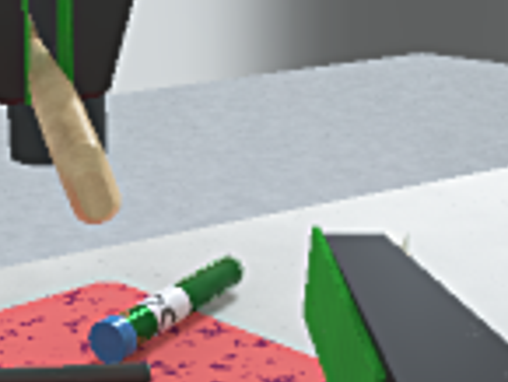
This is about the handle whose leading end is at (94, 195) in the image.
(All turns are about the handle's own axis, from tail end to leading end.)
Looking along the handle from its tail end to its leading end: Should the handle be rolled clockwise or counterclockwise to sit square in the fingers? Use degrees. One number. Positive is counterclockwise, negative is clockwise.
19
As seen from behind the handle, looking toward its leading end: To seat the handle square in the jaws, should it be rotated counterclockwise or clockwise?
Counterclockwise
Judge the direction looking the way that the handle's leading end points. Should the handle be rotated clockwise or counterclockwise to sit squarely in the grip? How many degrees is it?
Counterclockwise, 19°
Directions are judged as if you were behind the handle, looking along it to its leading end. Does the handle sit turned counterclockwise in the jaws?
No
